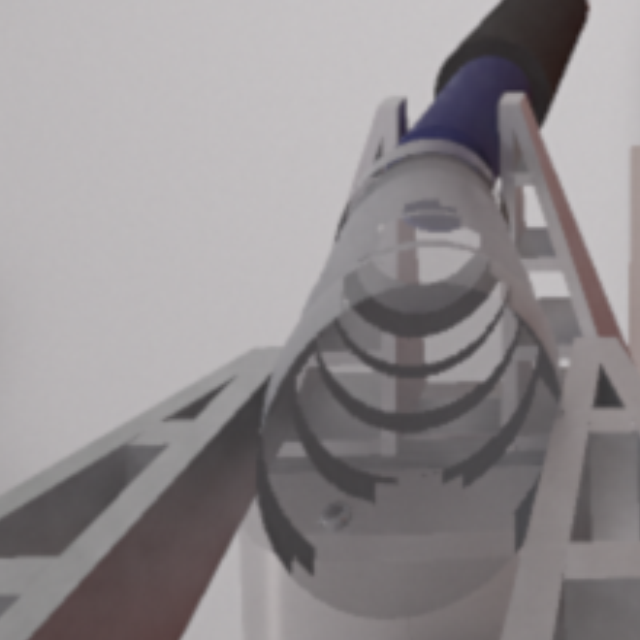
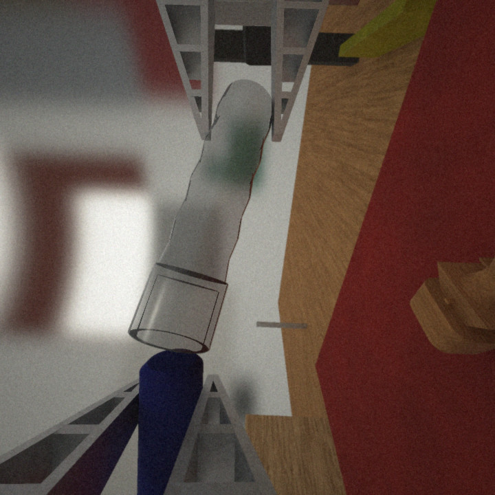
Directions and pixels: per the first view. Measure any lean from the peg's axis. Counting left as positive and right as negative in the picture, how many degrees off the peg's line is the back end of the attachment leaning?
-14.1°
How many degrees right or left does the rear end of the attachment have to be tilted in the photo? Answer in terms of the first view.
14.1° left.
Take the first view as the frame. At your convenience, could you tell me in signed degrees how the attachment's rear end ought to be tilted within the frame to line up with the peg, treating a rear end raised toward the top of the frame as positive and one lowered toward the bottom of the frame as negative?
-13.8°
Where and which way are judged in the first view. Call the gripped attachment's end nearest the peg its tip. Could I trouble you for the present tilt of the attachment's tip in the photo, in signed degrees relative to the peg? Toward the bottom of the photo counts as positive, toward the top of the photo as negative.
+13.8°
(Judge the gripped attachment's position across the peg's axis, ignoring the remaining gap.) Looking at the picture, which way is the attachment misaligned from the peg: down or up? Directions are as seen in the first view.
Down
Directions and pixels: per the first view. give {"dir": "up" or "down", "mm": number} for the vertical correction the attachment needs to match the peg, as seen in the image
{"dir": "up", "mm": 2.6}
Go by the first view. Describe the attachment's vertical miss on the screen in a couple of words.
Too far down
